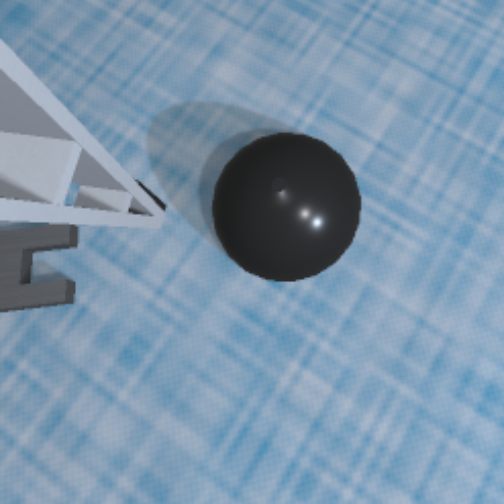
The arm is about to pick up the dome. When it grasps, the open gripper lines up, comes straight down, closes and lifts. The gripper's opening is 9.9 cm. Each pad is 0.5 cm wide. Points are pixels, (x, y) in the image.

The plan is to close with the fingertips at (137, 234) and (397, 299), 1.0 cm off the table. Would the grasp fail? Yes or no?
Yes
